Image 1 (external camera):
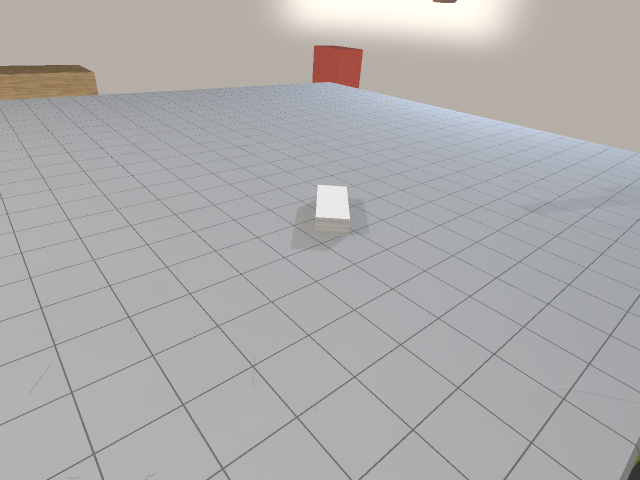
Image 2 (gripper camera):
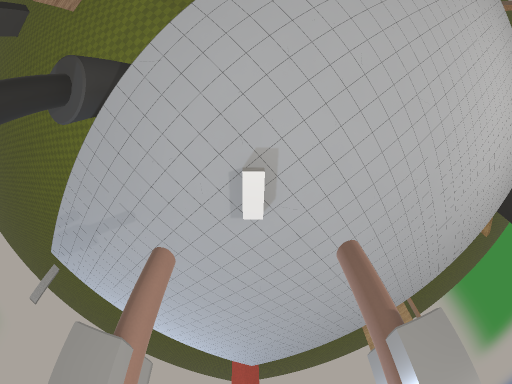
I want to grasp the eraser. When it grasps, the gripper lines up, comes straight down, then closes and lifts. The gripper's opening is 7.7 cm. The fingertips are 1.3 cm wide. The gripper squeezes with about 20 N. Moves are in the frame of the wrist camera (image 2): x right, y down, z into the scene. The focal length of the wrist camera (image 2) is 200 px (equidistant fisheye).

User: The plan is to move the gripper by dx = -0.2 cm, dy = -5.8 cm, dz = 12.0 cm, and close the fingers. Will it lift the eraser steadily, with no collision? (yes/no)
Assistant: no

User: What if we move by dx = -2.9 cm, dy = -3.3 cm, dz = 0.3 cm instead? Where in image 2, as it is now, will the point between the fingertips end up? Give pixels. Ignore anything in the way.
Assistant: (193, 183)

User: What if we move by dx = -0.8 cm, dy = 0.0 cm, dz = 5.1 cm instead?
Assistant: (244, 233)

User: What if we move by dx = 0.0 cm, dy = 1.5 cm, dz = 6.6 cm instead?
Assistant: (255, 248)

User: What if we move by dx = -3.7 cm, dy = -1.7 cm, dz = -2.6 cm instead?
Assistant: (149, 229)

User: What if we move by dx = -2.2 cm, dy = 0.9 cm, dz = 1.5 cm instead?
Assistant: (214, 262)

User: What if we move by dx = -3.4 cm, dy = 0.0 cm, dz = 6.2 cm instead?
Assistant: (211, 230)

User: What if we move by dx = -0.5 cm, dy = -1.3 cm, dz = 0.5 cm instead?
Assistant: (244, 227)

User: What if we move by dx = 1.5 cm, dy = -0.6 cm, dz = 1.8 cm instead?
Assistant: (283, 235)
